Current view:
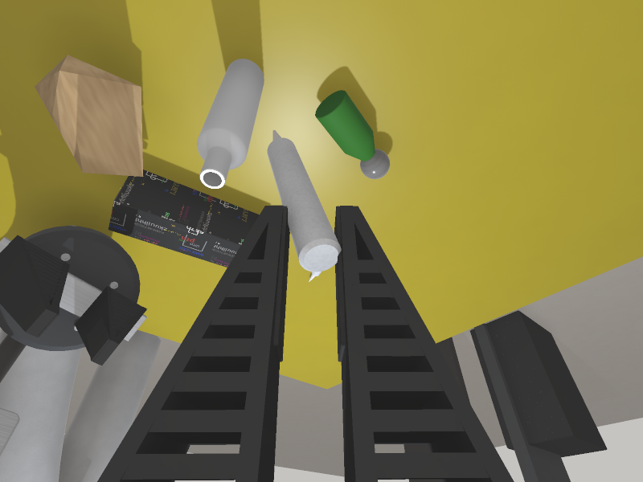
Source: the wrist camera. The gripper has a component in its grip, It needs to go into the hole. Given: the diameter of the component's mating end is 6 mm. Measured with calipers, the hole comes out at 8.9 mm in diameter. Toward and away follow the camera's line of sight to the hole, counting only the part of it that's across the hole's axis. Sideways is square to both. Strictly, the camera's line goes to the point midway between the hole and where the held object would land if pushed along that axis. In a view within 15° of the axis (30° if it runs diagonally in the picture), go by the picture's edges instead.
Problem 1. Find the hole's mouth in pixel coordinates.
[212, 179]
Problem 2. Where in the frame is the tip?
[274, 131]
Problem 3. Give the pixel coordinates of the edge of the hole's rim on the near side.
[213, 172]
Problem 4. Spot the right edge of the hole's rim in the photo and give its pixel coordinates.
[221, 182]
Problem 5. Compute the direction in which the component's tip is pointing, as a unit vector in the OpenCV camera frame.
[-0.24, -0.61, 0.75]
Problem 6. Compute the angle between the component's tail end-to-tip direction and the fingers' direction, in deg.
21.2 degrees
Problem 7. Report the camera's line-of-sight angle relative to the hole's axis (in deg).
40.6 degrees
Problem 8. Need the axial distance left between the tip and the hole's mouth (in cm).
1.2 cm
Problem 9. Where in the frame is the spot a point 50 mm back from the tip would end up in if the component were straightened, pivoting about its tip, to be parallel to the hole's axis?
[260, 219]
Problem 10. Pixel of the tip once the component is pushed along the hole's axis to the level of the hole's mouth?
[276, 116]
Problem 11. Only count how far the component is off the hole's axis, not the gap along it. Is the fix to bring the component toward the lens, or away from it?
Away from the lens, 43 mm.
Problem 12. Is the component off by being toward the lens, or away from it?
Toward the lens, 43 mm.
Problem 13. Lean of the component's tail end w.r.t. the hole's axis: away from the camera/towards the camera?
towards
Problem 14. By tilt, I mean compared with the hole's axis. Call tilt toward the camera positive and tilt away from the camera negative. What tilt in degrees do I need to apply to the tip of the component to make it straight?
+12.6°
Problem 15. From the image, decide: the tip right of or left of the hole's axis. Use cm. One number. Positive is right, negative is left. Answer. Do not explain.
2.0
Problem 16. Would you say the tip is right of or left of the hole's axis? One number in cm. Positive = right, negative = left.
2.0
